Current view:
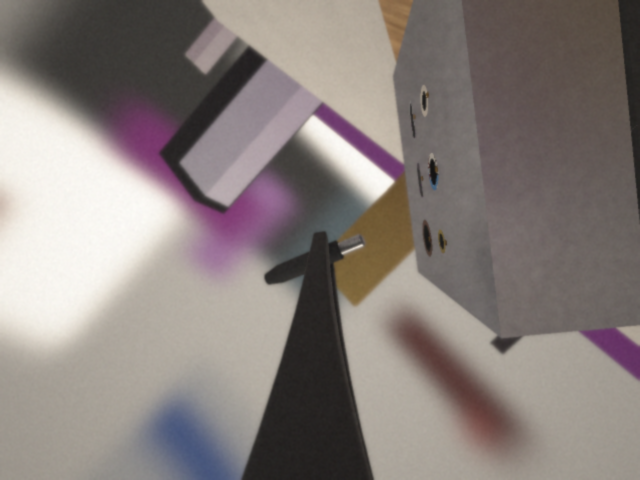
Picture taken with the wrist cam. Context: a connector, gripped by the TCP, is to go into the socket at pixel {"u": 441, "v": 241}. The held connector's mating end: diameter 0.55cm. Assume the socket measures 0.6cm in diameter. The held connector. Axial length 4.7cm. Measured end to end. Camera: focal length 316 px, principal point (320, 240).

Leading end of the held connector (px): (363, 239)
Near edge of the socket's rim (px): (443, 241)
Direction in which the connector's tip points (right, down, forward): [0.87, -0.38, -0.31]
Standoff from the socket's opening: 27.9 mm
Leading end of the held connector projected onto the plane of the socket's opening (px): (434, 229)
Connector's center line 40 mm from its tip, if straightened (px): (268, 252)
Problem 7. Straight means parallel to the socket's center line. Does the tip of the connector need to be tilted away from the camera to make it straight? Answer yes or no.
yes
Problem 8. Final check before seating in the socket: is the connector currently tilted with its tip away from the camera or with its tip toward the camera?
It is tilted with its tip 13° toward the camera.
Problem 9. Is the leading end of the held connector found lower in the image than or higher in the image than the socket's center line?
Higher
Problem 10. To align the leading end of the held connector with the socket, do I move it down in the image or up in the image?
Down
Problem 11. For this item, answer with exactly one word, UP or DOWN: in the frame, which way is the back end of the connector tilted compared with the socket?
DOWN
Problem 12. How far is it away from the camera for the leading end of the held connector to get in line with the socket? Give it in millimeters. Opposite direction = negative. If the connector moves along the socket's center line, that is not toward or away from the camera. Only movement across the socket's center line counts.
-8.2
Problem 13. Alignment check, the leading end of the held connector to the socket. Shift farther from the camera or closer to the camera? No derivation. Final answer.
Closer
